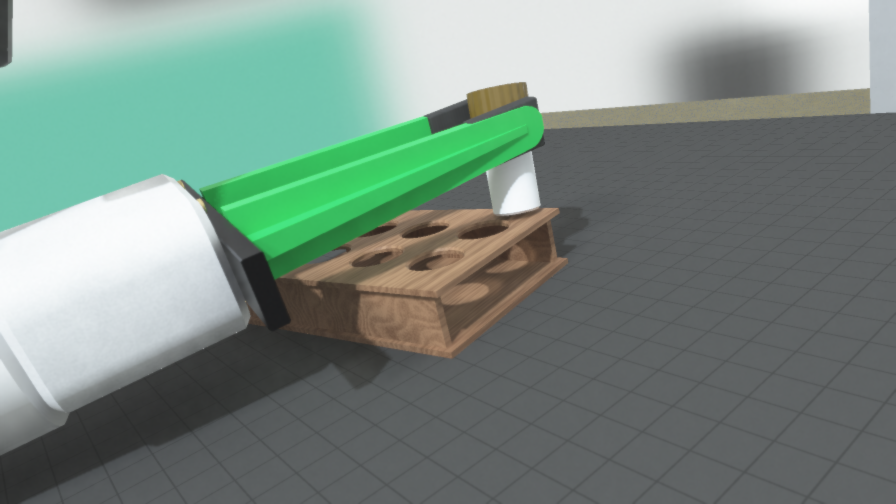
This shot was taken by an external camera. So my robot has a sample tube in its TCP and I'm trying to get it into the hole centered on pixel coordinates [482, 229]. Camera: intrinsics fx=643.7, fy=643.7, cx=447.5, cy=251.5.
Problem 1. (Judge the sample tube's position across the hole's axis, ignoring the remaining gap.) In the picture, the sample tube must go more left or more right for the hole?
More left
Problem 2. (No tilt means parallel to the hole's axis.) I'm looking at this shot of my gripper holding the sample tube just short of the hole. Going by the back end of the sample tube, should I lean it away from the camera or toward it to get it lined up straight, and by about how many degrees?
Toward the camera, 9°
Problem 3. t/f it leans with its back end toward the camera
false
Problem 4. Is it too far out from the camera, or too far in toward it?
Too far out from the camera, 9.6 mm.
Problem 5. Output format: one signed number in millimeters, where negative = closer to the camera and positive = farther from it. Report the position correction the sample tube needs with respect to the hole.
-9.6
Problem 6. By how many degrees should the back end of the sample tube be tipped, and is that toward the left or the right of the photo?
2°, toward the left.
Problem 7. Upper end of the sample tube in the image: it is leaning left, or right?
right
